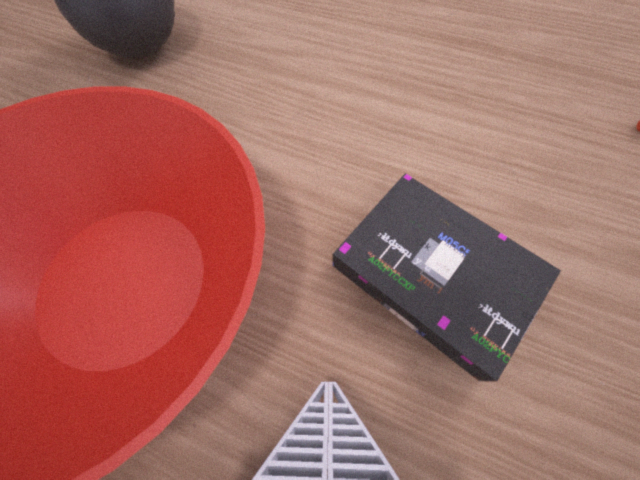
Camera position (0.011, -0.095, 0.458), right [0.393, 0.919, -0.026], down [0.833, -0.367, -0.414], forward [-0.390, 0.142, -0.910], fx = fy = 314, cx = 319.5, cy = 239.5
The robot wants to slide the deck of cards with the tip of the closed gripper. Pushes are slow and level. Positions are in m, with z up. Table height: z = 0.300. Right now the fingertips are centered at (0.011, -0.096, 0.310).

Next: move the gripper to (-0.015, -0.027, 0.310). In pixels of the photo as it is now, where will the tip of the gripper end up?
(437, 270)

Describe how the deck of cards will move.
It slides along with almost no turn.

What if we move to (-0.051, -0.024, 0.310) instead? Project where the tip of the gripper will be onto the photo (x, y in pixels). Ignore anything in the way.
(404, 210)
